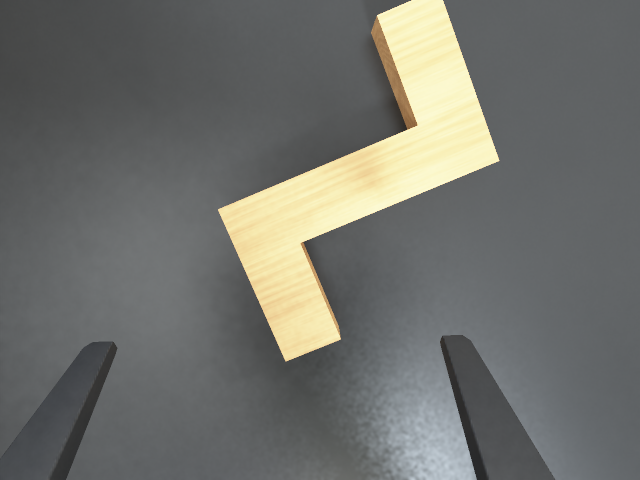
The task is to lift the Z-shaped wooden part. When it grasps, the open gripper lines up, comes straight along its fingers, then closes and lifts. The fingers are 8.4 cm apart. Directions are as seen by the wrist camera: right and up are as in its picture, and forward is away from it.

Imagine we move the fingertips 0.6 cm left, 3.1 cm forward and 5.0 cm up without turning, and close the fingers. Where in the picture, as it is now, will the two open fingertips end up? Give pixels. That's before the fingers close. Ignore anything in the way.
[145, 170] and [394, 166]

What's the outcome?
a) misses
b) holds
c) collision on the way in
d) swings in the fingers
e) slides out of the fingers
a

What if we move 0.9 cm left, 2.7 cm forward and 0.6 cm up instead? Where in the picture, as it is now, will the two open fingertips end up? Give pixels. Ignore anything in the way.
[132, 305] and [389, 300]
